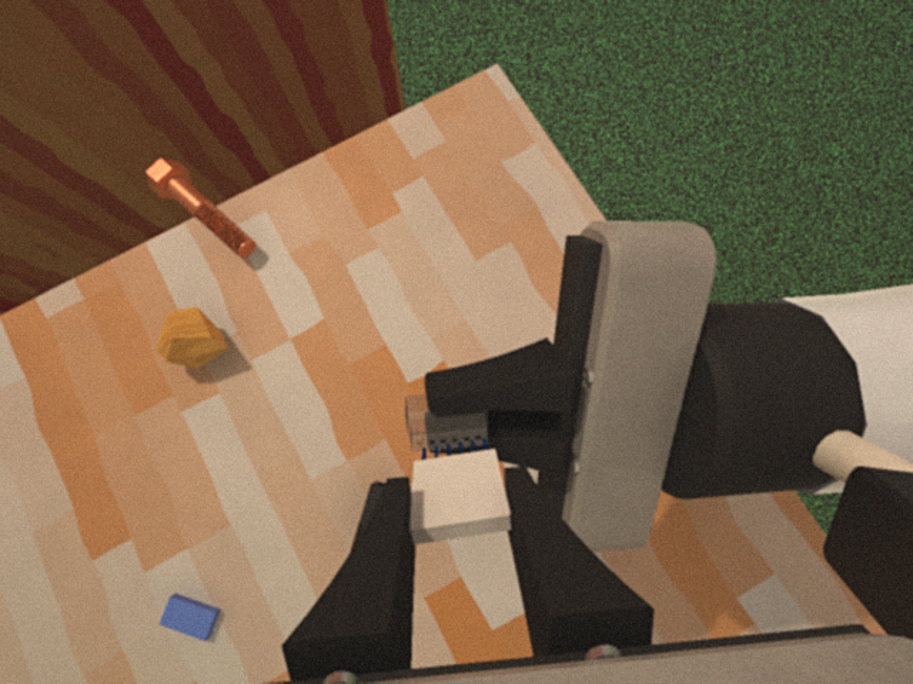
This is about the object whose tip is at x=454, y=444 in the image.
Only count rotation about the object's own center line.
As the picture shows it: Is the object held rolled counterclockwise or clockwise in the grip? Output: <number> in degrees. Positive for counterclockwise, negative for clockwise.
+4
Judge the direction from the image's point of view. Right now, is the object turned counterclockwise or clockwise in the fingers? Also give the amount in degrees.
4° counterclockwise
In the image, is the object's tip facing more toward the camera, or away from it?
Away
